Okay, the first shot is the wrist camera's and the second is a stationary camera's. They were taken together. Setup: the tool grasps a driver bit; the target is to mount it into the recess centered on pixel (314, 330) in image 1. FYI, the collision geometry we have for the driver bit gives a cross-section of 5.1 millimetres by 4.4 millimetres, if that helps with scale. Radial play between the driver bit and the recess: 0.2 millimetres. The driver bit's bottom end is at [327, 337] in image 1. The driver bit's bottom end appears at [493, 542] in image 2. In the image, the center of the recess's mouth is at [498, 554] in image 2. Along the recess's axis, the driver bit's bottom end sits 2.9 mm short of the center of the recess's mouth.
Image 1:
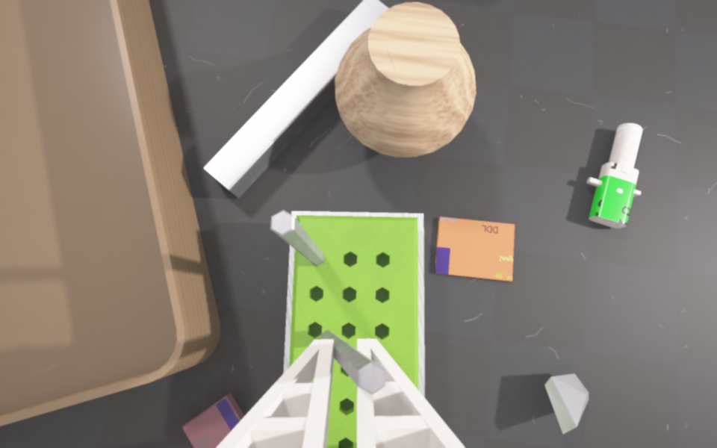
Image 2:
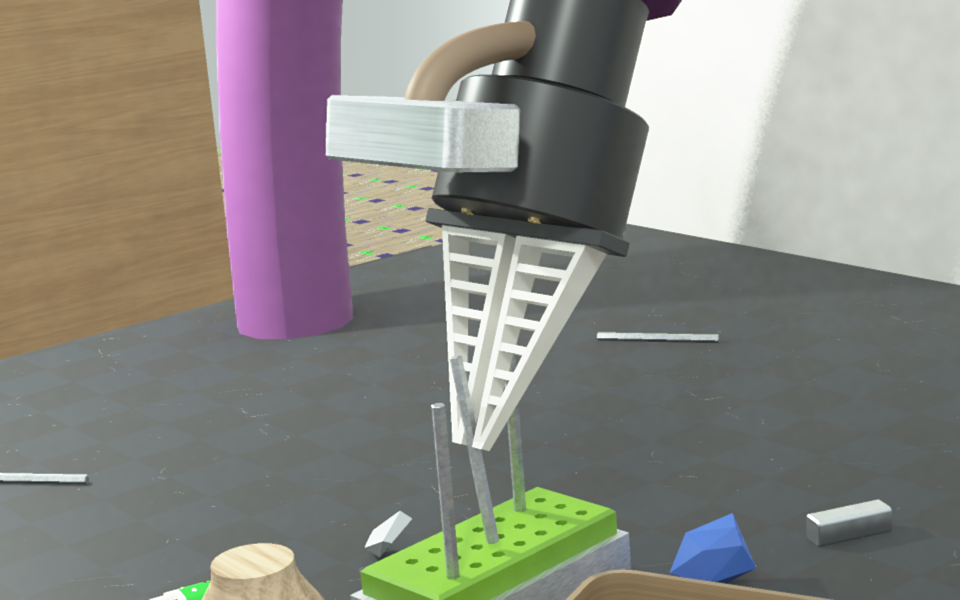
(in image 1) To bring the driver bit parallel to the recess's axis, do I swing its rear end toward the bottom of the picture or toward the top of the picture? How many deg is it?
1 degree up

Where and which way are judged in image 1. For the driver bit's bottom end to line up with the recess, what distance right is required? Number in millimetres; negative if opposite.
-4

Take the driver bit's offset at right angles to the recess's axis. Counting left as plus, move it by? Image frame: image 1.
4 mm

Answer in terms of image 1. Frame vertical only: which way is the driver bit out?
Toward the bottom

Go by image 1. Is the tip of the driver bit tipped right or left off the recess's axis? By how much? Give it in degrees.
10 degrees left

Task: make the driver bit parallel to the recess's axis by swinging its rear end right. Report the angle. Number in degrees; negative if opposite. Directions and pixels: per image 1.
-10

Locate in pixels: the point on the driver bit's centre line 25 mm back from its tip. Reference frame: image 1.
[336, 346]

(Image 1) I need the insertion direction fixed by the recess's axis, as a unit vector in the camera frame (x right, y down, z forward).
[0.01, 0.18, 0.98]

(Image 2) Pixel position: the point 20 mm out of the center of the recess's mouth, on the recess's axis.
[494, 505]

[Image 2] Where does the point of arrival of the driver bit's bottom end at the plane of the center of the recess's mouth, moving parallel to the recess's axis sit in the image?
[493, 549]

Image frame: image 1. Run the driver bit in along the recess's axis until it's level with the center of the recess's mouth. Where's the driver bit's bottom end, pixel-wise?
[328, 336]

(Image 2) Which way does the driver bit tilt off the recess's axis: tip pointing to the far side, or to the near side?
Near side

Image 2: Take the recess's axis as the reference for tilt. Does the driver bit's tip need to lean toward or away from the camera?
It needs to lean away from the camera.
